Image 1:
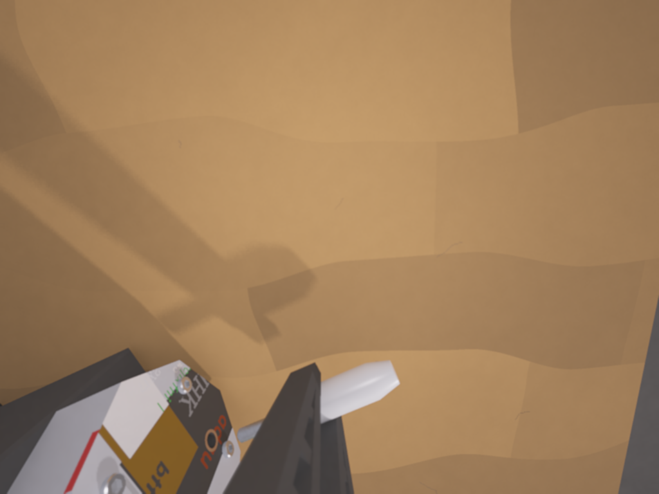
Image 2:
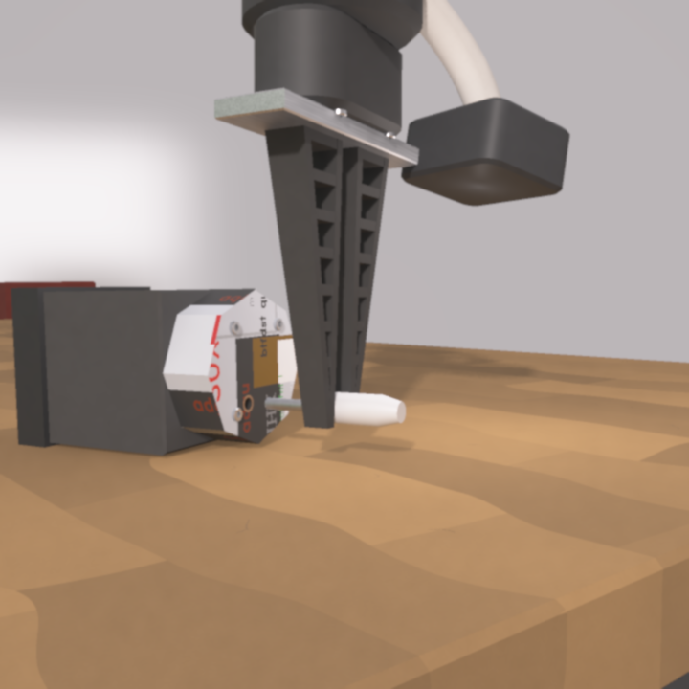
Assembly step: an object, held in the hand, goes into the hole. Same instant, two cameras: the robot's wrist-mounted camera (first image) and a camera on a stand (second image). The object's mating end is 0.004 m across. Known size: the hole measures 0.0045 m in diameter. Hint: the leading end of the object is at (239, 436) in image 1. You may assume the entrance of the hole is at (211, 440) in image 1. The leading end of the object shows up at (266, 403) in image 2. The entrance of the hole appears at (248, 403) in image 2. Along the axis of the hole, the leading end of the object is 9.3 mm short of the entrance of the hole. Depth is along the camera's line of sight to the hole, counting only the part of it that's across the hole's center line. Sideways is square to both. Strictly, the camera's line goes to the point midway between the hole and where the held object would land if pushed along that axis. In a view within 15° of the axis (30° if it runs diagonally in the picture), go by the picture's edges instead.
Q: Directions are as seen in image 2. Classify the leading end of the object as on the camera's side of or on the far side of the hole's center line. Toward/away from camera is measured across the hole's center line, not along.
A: camera's side
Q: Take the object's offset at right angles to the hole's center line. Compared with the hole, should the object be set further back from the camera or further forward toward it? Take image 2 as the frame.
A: Further back
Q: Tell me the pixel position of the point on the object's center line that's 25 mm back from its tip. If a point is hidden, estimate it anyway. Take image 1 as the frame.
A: (312, 405)
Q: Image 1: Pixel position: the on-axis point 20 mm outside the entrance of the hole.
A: (268, 416)
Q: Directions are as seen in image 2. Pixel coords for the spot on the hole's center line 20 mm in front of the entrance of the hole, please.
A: (295, 406)
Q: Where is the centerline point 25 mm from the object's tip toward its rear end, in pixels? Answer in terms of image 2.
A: (329, 407)
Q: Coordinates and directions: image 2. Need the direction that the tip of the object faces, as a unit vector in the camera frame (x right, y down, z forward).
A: [-0.87, -0.02, 0.48]
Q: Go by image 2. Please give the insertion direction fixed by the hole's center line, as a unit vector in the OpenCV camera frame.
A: [-0.87, -0.02, 0.48]
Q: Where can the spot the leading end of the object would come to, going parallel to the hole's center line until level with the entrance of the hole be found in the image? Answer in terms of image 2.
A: (245, 401)
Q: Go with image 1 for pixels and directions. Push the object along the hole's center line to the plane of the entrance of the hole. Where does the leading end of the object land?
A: (213, 446)
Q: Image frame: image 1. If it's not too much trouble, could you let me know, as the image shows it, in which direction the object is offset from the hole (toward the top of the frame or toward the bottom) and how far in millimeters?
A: Toward the bottom of the frame, 1.9 mm
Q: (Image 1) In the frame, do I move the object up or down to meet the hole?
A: up
